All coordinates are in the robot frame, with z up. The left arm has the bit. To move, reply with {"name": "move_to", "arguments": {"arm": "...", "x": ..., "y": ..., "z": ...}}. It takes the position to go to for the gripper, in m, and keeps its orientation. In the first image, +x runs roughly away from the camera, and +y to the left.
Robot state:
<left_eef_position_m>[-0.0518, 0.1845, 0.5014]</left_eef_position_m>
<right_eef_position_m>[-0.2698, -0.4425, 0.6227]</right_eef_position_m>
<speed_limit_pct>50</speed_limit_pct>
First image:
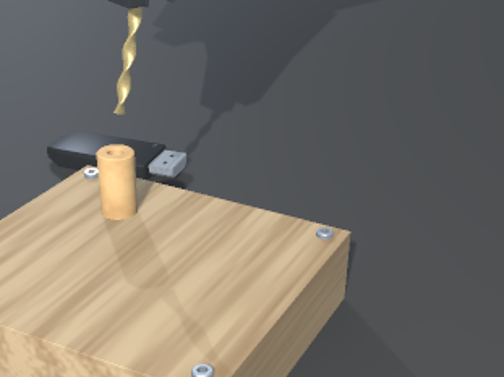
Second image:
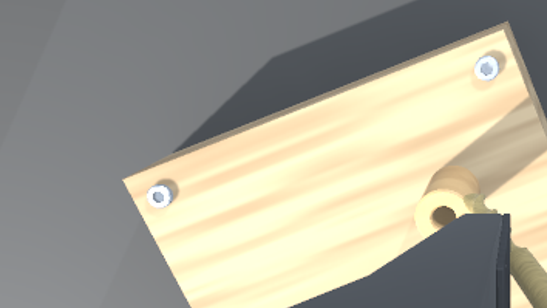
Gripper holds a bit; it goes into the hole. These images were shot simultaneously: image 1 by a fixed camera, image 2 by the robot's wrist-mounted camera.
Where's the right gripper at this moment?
[-0.2698, -0.4425, 0.6227]
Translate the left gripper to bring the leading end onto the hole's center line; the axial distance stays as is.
{"name": "move_to", "arguments": {"arm": "left", "x": -0.0599, "y": 0.1851, "z": 0.5014}}
